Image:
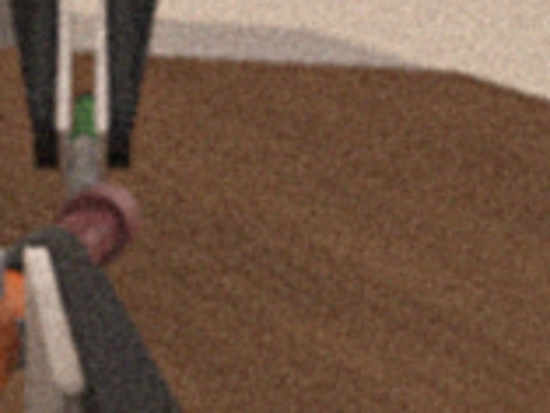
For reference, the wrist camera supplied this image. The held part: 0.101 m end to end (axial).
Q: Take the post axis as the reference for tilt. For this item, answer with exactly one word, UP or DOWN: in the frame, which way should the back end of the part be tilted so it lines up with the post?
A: DOWN

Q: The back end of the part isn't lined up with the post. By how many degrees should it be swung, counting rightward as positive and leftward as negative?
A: +9°

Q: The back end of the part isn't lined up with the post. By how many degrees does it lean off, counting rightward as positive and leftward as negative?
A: -9°

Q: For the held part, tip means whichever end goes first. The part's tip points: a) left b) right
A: b

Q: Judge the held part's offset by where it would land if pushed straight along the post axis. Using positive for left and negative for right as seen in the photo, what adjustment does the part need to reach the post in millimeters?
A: +4.2 mm

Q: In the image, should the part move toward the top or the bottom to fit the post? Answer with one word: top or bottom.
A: bottom

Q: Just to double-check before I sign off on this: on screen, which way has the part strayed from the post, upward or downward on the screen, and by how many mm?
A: Upward, 2.3 mm

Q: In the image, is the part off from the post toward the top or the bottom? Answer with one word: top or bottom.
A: top
